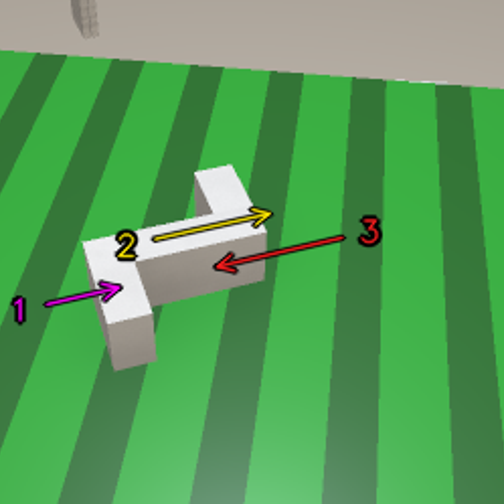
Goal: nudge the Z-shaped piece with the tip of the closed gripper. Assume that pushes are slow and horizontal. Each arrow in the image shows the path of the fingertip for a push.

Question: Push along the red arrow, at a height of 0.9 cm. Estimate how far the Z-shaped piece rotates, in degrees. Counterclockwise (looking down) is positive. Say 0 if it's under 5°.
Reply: 0
